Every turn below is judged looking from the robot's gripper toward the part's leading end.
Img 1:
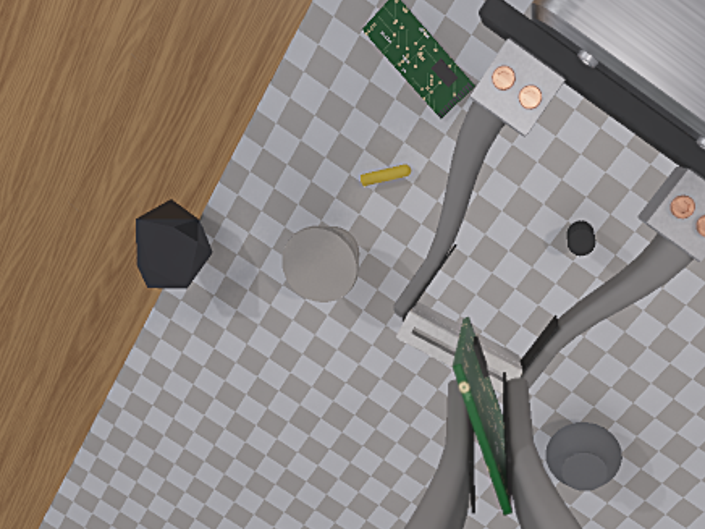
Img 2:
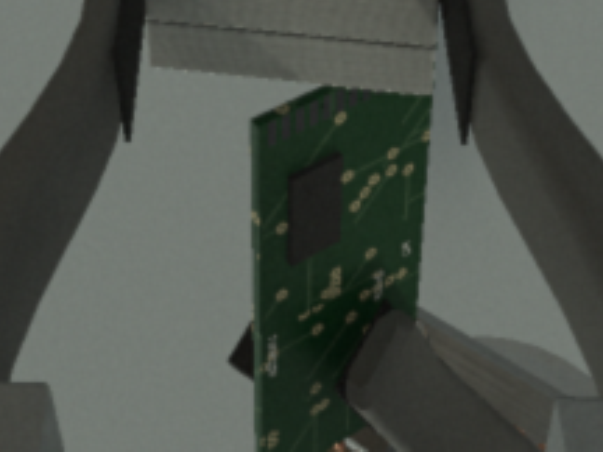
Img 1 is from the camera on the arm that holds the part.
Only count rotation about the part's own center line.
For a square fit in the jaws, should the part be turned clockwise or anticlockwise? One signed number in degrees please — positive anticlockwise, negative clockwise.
-17.0

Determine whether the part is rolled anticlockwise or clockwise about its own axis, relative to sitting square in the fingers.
Anticlockwise
